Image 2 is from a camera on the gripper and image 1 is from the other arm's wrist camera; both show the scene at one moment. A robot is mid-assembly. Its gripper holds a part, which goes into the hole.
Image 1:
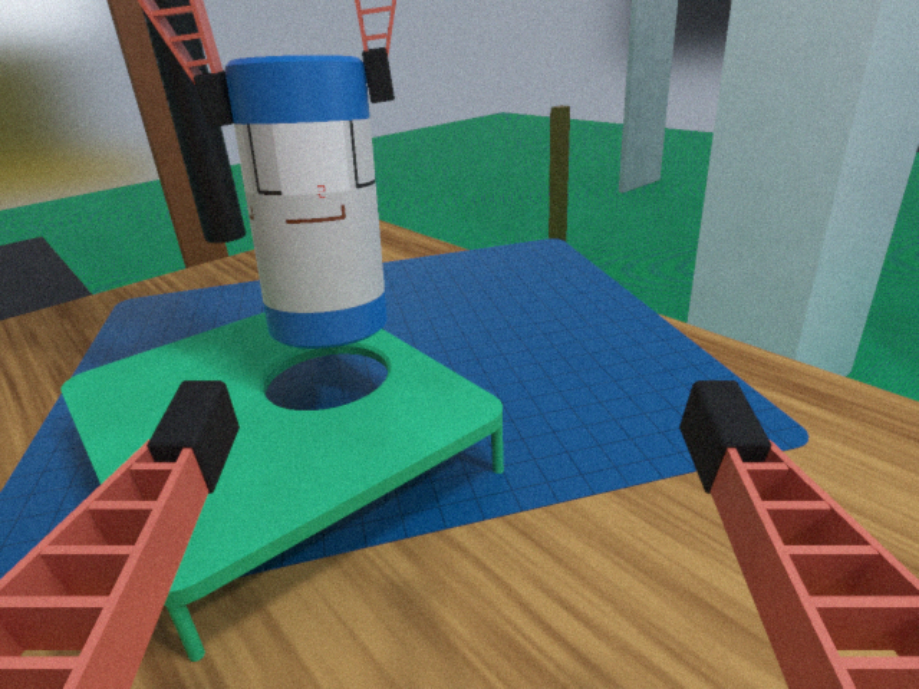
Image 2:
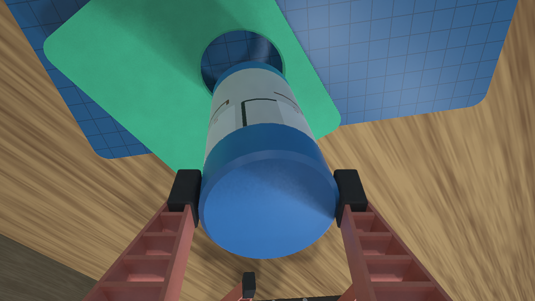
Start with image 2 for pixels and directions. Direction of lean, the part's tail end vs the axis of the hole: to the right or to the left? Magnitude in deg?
right, 2 degrees

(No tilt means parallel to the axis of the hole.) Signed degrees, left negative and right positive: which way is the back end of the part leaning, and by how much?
+2°
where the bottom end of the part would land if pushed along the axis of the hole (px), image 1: (338, 378)
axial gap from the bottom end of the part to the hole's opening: 26.6 mm

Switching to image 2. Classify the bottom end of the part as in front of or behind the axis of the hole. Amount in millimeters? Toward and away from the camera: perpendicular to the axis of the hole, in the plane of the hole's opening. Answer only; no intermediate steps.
behind, 6.6 mm

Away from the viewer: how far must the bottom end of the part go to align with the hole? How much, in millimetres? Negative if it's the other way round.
-6.6
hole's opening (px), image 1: (325, 373)
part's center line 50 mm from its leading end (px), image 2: (258, 136)
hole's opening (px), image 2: (242, 73)
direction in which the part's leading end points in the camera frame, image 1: [0.03, 0.93, 0.38]
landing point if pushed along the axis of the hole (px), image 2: (251, 82)
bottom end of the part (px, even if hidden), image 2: (252, 99)
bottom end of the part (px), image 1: (329, 328)

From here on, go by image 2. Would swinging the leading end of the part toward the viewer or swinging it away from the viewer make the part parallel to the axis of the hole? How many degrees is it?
toward, 6 degrees

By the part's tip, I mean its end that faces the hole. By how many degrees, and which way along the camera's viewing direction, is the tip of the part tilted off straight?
6° away from the camera
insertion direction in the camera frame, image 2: [-0.07, -0.61, 0.79]
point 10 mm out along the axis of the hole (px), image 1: (322, 354)
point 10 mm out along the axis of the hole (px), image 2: (242, 79)
